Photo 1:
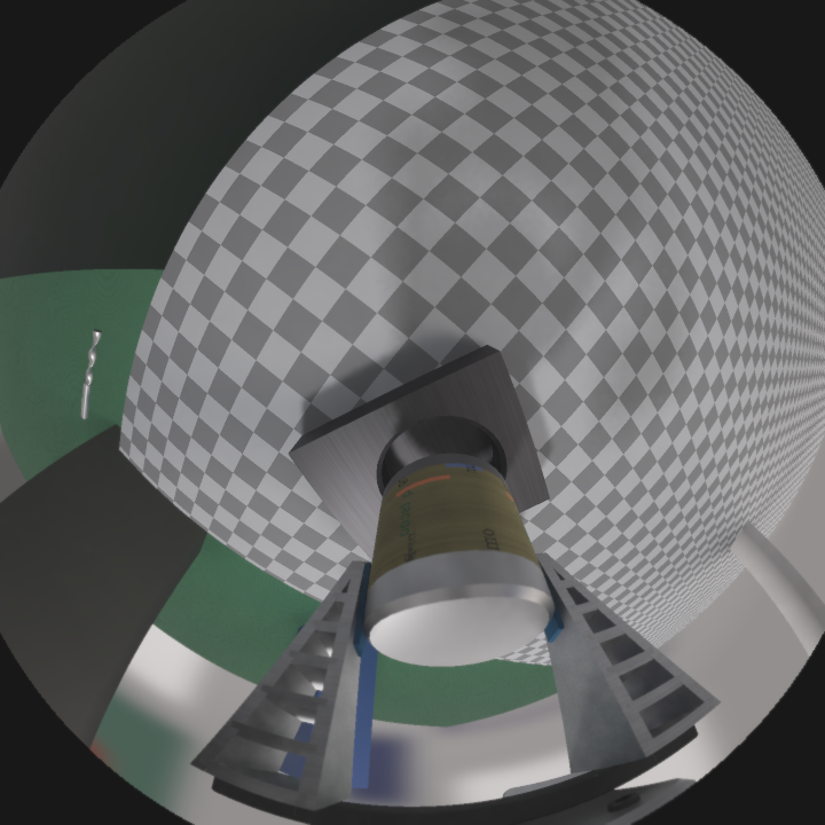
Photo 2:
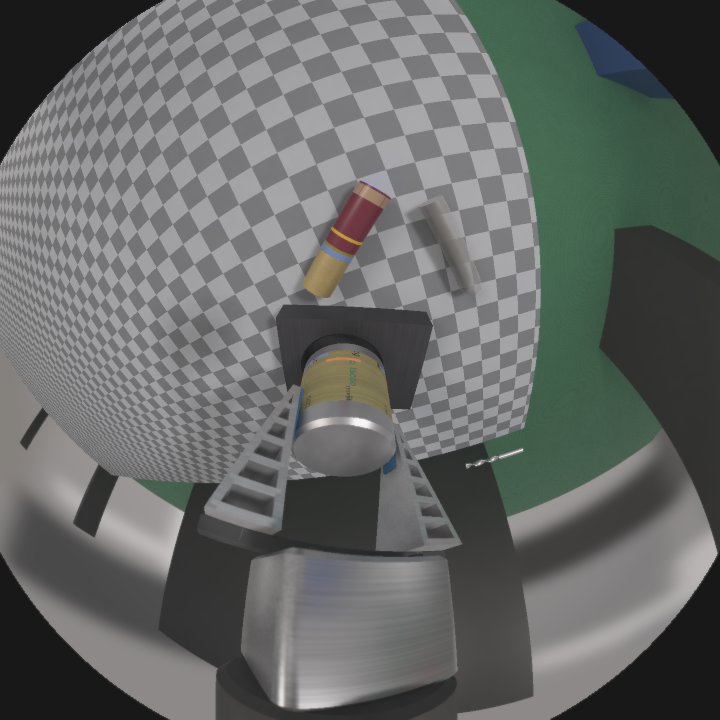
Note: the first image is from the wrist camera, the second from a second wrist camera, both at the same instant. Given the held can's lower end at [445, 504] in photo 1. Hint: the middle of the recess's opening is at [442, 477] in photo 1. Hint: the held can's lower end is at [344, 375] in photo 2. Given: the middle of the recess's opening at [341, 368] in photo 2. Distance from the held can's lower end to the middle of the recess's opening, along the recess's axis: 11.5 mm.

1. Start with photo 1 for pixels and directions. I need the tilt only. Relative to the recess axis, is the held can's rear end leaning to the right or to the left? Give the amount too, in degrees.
left, 1.2°
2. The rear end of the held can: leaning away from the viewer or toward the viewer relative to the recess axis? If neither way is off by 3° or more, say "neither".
neither
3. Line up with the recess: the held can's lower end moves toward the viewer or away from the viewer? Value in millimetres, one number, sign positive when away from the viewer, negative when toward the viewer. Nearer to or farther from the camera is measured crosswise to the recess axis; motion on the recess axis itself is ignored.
-5.2
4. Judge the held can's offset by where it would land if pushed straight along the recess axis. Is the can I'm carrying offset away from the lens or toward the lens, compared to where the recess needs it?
It's offset away from the lens.
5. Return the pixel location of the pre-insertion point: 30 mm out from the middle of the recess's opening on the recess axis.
[451, 527]
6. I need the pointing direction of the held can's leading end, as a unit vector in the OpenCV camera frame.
[0.01, -0.37, 0.93]
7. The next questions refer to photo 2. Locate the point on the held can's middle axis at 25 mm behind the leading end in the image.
[343, 405]
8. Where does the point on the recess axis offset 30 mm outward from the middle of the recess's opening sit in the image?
[339, 402]
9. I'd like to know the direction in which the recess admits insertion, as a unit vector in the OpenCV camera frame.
[0.00, -0.61, 0.79]
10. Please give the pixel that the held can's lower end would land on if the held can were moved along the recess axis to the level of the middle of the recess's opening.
[345, 363]
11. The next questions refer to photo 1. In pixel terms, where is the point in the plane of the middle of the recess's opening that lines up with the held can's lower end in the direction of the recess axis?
[442, 488]
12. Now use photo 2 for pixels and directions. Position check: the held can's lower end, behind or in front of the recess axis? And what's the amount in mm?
in front, 4.9 mm
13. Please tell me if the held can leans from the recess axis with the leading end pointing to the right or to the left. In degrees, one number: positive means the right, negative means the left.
-1.5
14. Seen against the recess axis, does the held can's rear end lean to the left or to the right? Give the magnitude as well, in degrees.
right, 1.5°
